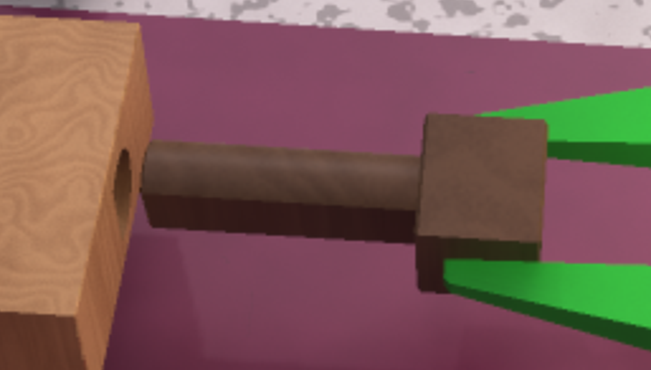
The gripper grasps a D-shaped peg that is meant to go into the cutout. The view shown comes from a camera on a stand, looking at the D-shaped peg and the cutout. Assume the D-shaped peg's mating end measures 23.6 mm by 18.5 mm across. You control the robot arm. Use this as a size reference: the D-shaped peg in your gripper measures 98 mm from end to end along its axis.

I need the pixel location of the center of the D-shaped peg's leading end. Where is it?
(147, 186)
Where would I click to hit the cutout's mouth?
(122, 195)
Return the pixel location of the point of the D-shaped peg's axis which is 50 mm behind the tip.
(347, 198)
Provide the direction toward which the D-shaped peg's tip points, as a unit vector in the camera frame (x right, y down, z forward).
[-0.99, -0.06, 0.09]
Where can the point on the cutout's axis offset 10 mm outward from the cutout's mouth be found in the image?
(161, 198)
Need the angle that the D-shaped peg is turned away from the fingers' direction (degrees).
0.0 degrees
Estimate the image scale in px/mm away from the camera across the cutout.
0.8
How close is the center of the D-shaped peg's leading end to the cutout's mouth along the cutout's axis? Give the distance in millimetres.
6 mm
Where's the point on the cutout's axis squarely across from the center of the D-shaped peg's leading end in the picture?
(145, 197)
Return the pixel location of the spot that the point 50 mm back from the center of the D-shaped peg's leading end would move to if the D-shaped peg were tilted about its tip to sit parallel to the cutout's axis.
(347, 198)
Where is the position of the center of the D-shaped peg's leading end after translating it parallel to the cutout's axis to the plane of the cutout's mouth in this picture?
(124, 185)
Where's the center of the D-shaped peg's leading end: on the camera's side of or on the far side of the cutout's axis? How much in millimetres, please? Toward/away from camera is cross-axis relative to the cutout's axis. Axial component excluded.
Hard to tell from this view: probably between 7 mm to the camera's side and 7 mm to the far side. I'd look again from closer, or from another side.
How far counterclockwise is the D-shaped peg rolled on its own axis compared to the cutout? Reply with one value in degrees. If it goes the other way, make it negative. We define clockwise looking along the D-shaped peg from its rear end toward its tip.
+11.7
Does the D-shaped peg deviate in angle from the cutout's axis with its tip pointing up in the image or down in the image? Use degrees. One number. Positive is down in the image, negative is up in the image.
0.0
